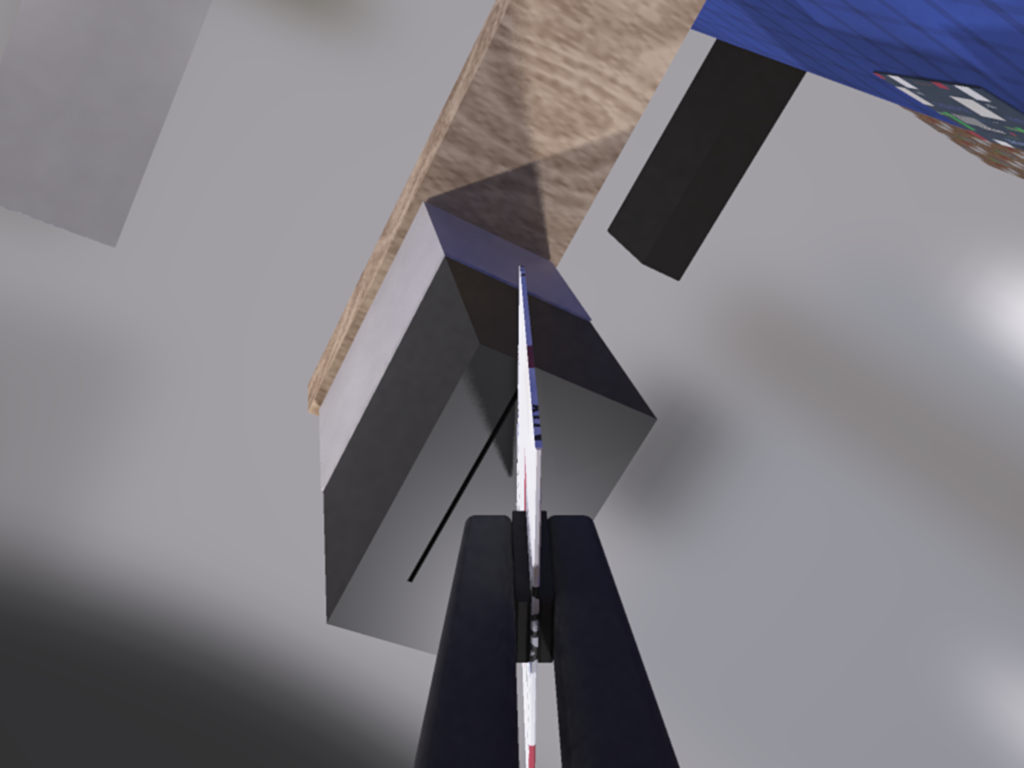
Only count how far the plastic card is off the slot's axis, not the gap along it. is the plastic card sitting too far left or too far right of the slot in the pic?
too far right

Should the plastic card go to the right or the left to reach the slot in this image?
The left

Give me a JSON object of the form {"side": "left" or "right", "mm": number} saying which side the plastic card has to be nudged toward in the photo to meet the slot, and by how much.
{"side": "left", "mm": 18.5}

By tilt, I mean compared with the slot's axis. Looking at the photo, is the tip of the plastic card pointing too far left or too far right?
It's pointing too far right.

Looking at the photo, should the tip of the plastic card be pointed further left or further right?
It should be pointed further left.

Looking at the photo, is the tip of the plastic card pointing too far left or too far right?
It's pointing too far right.

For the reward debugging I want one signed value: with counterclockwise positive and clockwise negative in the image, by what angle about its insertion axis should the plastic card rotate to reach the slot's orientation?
-28°

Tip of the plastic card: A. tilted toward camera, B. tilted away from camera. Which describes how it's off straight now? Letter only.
B

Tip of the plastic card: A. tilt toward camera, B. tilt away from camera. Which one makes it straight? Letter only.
A

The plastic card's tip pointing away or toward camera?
away

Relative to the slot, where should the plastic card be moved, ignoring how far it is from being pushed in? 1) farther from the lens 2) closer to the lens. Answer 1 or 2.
1

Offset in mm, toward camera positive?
19.9 mm
